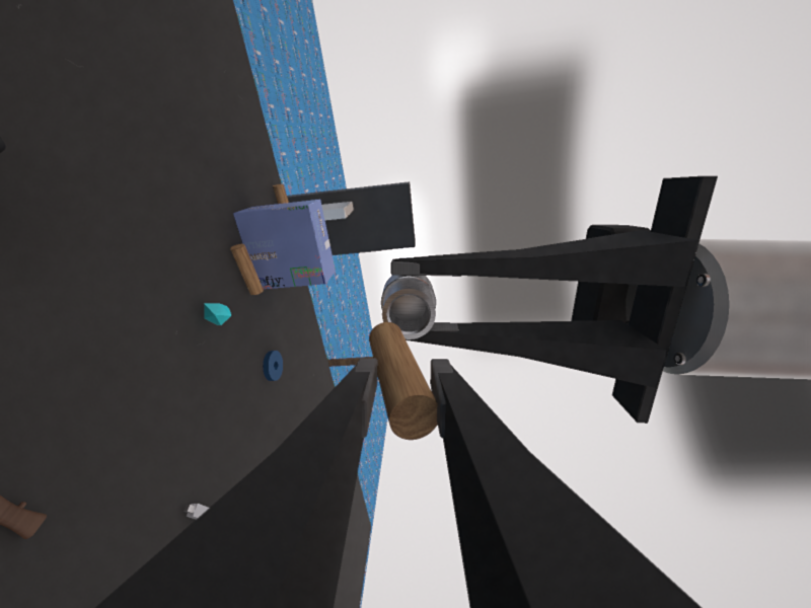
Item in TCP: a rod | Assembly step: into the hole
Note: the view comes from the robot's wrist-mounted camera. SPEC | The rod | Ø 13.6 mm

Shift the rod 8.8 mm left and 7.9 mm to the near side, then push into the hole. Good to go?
No. That move goes the wrong way. Swing the rod's rear end 11° left, pivoting on its tip. Move the rod 8.8 mm right and 7.9 mm to the near side. Then push it straight in.
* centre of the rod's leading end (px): (385, 337)
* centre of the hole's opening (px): (408, 314)
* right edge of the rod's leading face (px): (402, 337)
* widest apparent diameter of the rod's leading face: 34 px
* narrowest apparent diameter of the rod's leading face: 31 px
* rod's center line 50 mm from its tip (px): (413, 412)
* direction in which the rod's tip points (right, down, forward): [-0.20, -0.30, 0.93]
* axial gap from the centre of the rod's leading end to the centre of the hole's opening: 7.1 mm
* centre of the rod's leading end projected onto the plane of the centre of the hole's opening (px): (386, 330)
